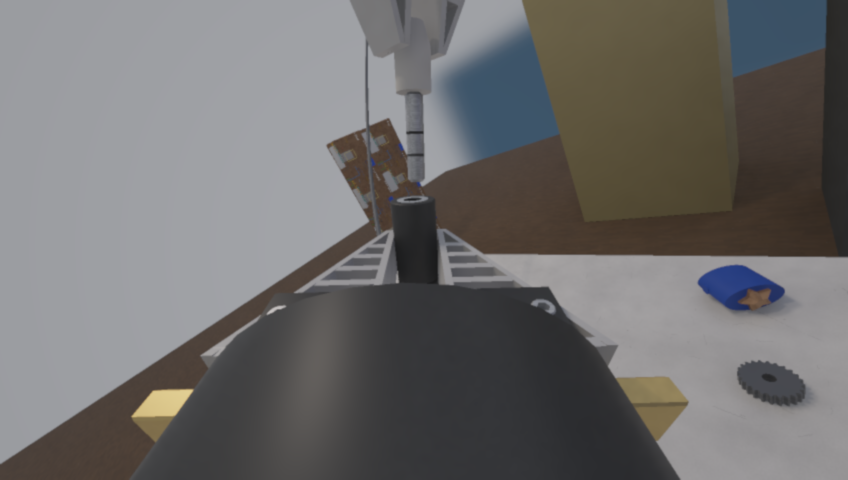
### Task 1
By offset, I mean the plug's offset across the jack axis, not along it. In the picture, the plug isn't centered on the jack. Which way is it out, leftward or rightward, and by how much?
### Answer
Rightward, 2.0 mm

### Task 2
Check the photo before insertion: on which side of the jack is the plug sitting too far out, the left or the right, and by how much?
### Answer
The right, 2.0 mm

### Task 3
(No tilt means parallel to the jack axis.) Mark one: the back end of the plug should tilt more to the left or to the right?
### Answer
left

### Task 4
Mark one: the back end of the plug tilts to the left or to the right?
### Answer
right

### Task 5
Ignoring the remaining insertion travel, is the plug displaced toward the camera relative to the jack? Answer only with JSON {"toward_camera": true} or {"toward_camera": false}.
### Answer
{"toward_camera": false}

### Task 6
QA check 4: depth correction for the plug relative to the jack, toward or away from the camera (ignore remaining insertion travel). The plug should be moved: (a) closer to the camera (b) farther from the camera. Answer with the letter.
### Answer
a

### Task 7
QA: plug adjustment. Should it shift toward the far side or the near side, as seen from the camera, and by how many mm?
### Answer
Near side, 3.9 mm
